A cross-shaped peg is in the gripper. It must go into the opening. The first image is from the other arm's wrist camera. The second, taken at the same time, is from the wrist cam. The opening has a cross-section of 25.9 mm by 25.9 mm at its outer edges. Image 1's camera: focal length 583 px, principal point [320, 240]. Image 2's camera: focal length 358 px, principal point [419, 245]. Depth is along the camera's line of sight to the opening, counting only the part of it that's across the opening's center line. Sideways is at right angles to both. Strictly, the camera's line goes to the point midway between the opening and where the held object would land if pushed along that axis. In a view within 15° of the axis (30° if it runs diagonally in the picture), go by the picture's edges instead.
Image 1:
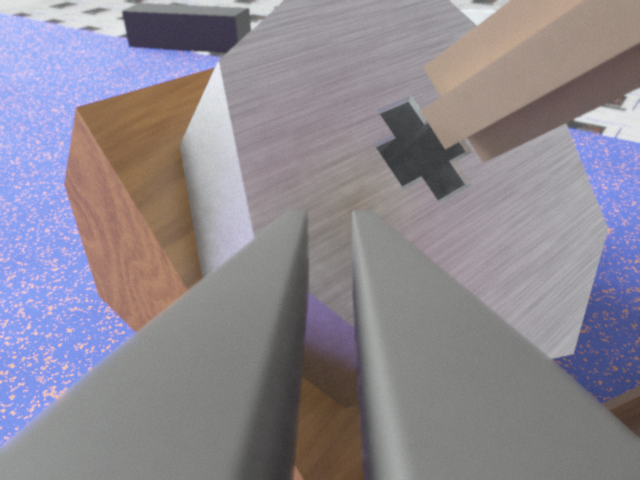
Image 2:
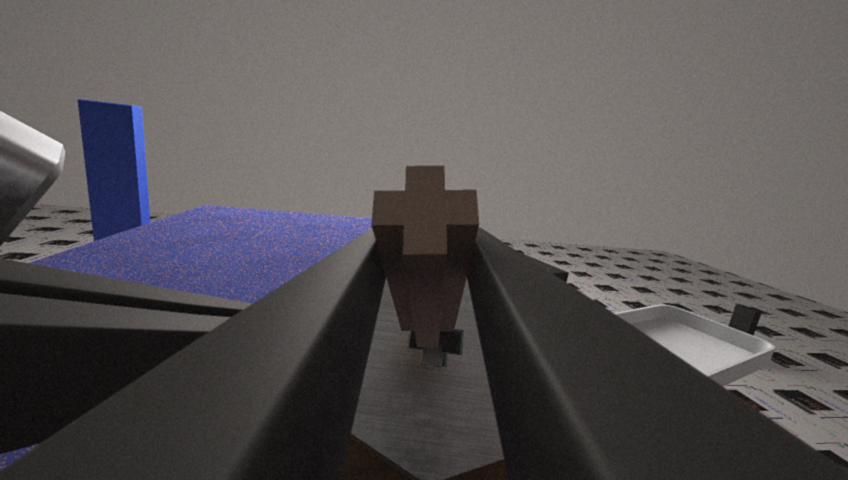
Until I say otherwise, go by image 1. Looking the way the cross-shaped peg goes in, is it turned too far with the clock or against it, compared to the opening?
Against it
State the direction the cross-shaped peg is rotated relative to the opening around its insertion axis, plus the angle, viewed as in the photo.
counterclockwise, 6°
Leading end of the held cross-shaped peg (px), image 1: [465, 106]
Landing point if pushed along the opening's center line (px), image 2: [425, 337]
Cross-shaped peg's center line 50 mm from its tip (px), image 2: [426, 279]
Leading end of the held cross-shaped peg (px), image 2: [427, 320]
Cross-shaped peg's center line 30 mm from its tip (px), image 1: [585, 32]
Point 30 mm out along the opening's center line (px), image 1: [509, 74]
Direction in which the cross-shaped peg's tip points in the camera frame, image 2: [0.03, 0.46, 0.89]
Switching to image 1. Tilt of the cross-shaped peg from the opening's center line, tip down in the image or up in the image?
Up
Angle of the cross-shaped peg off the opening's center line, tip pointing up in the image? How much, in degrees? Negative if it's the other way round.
8
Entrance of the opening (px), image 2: [435, 338]
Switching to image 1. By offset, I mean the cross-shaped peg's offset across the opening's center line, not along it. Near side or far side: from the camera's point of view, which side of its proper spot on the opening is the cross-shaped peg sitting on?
Near side
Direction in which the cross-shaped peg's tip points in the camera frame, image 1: [-0.47, 0.23, 0.85]
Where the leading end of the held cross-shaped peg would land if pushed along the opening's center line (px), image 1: [411, 154]
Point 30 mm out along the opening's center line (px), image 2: [440, 313]
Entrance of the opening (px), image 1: [425, 147]
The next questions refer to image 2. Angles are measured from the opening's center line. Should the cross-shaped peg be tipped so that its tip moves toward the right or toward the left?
Its tip should move toward the left.
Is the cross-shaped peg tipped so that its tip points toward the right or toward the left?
Its tip points toward the right.
